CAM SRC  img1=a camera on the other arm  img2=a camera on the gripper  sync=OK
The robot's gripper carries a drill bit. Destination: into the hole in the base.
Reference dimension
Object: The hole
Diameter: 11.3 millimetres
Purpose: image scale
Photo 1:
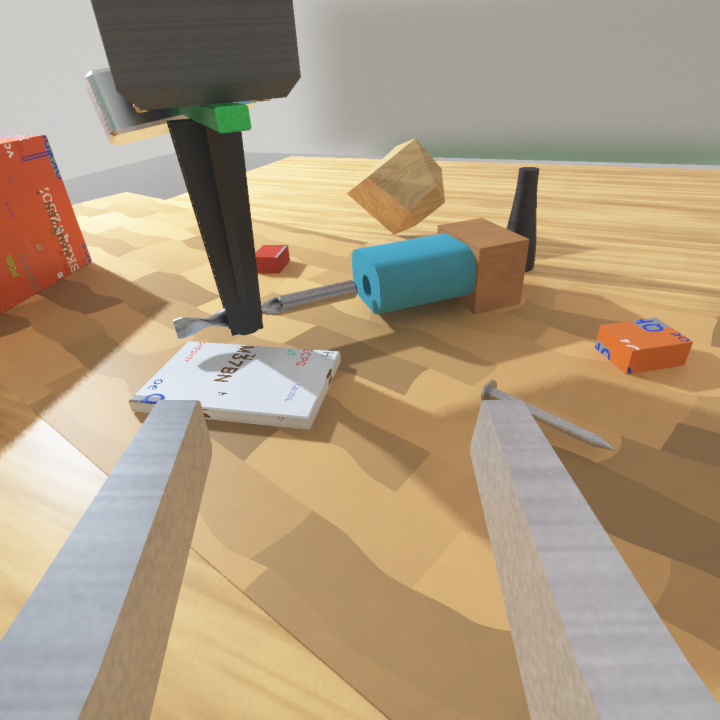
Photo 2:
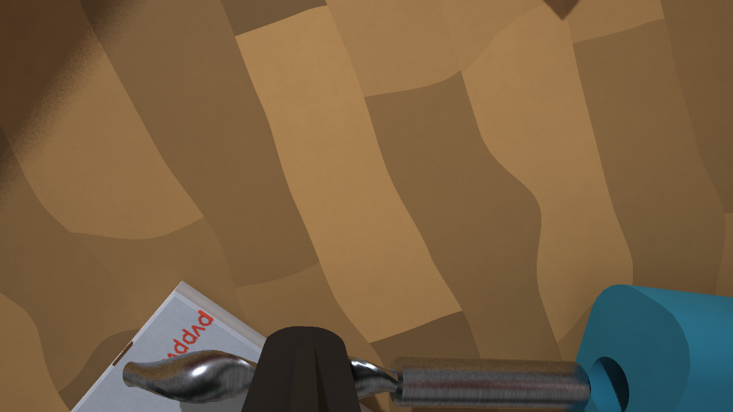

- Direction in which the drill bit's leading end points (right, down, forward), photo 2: [0.99, 0.08, 0.13]
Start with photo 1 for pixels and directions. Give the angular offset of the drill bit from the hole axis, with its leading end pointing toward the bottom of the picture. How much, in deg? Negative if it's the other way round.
-1.5
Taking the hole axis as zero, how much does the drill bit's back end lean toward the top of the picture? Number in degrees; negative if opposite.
-1.5
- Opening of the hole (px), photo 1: (366, 286)
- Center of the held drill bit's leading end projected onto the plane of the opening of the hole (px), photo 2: (608, 387)
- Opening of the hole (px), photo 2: (607, 386)
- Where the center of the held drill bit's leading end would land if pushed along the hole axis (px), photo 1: (366, 286)
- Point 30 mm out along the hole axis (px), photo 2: (465, 375)
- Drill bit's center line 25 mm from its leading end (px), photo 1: (305, 299)
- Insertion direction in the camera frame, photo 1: [0.94, -0.23, 0.27]
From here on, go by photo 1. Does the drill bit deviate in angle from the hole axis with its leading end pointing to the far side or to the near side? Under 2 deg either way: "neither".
Far side
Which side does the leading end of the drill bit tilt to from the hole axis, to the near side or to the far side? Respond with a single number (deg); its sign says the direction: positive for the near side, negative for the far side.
-3.0
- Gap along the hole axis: 6 mm
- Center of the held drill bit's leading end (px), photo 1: (354, 288)
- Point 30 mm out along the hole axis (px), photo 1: (306, 298)
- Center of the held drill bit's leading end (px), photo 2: (579, 385)
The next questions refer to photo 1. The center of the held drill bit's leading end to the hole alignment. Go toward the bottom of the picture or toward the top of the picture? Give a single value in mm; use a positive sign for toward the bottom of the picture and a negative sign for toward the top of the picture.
0
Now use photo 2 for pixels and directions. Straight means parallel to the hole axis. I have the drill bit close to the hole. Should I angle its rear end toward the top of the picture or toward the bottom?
Top
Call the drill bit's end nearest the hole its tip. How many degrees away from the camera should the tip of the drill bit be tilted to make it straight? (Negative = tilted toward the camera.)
2.0°
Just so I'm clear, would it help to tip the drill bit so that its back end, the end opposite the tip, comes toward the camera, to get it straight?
Yes
